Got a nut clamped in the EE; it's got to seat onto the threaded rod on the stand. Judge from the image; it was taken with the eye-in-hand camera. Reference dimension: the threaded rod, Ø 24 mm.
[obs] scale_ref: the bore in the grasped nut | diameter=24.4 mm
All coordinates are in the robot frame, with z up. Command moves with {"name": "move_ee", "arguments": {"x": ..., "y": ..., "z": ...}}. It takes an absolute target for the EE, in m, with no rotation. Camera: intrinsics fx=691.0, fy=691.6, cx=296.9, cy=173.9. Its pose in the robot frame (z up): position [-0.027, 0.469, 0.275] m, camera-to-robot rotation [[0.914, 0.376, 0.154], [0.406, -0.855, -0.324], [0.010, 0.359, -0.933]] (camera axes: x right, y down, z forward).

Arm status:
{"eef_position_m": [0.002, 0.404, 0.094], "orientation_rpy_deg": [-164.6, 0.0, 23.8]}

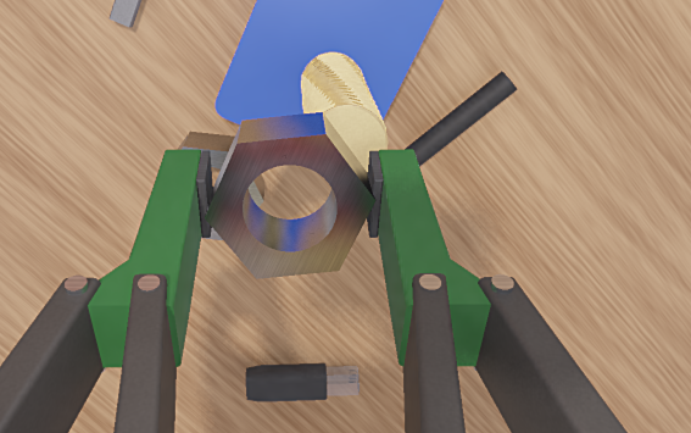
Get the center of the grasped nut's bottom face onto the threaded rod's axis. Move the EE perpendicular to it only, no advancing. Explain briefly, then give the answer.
Now at [0.002, 0.404, 0.094]
Move by [0.011, 0.016, 0.000]
x: 0.002 + 0.011 = 0.013
y: 0.404 + 0.016 = 0.420
z: 0.094 + 0.000 = 0.094
Answer: {"name": "move_ee", "arguments": {"x": 0.013, "y": 0.420, "z": 0.094}}
